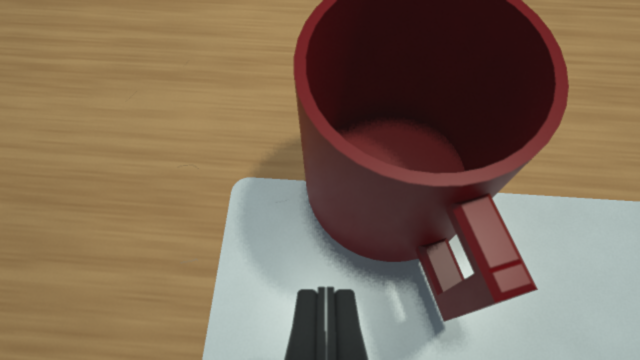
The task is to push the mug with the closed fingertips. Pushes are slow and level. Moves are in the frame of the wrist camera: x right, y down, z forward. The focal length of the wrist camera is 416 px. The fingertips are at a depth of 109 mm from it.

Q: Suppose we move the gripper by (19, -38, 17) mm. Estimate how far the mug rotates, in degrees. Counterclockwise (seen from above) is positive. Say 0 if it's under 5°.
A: 0

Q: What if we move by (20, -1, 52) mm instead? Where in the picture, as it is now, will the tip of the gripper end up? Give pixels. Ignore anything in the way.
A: (374, 265)

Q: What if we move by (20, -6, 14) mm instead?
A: (394, 274)
